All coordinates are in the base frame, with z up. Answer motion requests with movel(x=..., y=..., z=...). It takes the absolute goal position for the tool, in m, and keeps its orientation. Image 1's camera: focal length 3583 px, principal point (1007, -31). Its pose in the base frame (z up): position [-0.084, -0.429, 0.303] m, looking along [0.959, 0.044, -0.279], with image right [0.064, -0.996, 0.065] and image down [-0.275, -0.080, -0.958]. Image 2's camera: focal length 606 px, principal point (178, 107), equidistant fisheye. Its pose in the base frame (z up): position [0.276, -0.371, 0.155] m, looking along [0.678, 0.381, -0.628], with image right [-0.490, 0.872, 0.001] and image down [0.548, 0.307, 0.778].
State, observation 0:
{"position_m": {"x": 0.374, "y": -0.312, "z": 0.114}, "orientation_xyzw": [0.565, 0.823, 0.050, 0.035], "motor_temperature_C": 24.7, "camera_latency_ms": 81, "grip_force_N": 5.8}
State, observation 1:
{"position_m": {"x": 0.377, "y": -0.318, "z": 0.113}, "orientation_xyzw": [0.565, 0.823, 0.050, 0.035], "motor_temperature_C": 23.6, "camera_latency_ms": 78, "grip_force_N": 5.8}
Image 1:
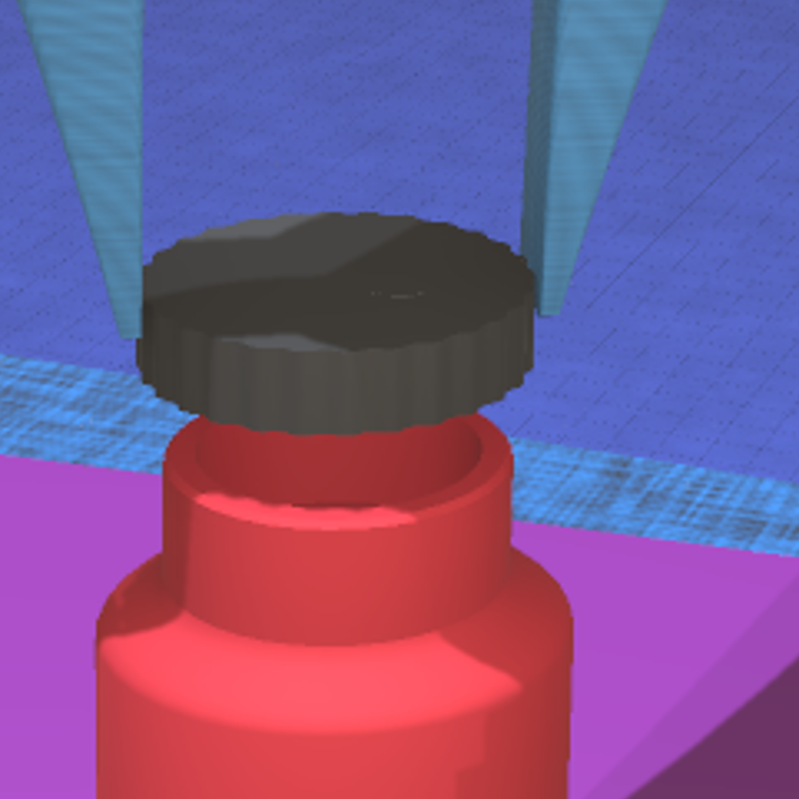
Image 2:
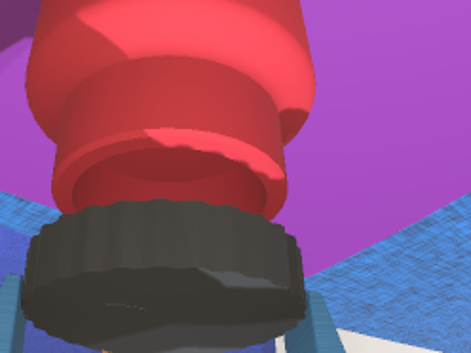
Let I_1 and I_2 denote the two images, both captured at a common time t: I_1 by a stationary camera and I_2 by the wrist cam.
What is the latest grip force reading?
5.8 N

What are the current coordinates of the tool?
{"x": 0.377, "y": -0.318, "z": 0.113}

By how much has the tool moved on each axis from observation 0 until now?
{"x": 0.003, "y": -0.006, "z": -0.001}

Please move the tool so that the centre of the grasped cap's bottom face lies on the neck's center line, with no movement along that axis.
movel(x=0.372, y=-0.320, z=0.113)

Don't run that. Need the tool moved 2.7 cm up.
movel(x=0.377, y=-0.318, z=0.140)
